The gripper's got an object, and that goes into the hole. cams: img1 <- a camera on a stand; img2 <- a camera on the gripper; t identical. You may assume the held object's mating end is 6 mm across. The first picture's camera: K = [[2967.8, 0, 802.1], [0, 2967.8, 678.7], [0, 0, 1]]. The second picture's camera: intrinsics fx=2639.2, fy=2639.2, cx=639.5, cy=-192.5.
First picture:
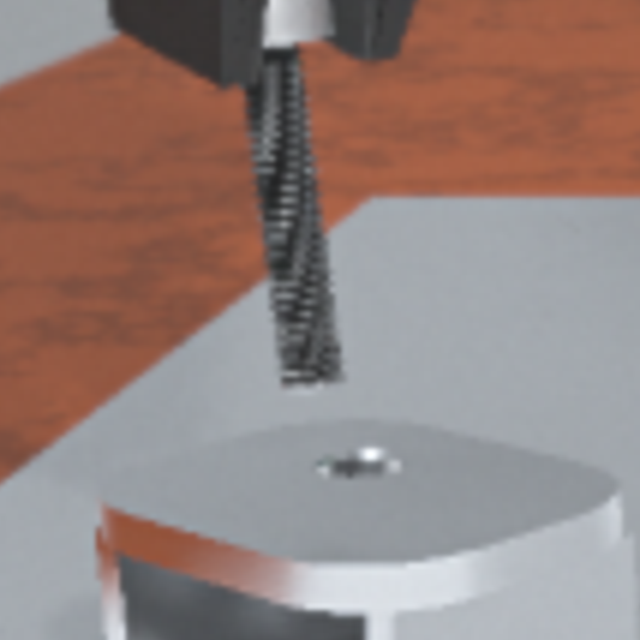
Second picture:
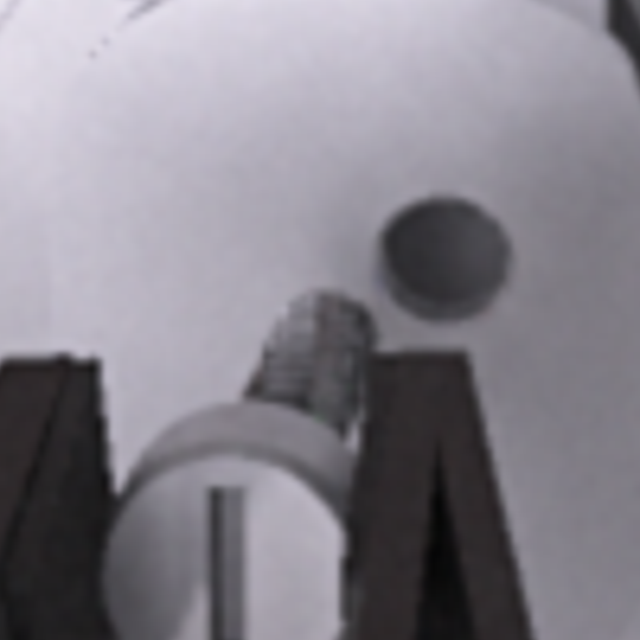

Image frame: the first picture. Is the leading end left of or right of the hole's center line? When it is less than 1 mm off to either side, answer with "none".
left
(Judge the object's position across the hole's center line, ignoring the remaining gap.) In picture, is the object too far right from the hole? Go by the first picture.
No
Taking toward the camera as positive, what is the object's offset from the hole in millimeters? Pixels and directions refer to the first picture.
4.7 mm
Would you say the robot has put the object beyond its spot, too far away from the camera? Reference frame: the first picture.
No
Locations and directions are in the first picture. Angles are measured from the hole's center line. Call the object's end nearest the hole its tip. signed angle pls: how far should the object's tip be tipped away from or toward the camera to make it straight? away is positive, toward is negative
+3°
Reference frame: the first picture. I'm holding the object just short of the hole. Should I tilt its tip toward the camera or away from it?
Away from the camera.
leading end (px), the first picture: (313, 384)
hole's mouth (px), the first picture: (359, 464)
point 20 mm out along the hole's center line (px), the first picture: (343, 248)
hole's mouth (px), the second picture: (442, 265)
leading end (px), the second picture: (327, 340)
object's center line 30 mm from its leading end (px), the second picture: (248, 528)
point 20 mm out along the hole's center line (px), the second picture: (417, 390)
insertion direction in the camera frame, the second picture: [-0.01, -0.14, 0.99]
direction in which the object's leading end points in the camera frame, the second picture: [0.00, -0.07, 1.00]
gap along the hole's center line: 8.9 mm
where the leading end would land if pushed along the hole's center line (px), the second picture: (343, 287)
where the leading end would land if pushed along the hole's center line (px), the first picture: (321, 480)
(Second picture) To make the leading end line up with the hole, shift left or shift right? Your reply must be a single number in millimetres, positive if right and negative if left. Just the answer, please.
+5.2
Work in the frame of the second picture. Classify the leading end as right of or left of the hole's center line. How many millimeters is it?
left, 5.2 mm
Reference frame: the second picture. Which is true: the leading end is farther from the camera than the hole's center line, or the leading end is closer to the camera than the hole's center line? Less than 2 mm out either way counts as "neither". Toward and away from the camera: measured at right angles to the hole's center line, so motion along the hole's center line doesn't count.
farther
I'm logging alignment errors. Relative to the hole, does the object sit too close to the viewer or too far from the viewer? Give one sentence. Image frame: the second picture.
It sits too far from the viewer.
